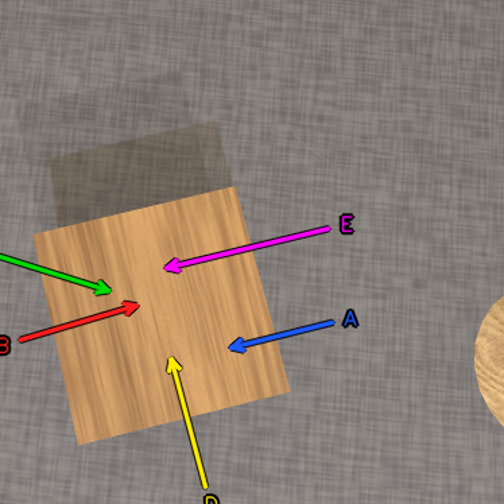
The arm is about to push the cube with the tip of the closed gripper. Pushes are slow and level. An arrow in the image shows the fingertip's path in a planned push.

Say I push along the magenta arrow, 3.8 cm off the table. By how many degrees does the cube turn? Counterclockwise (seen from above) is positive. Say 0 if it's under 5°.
21
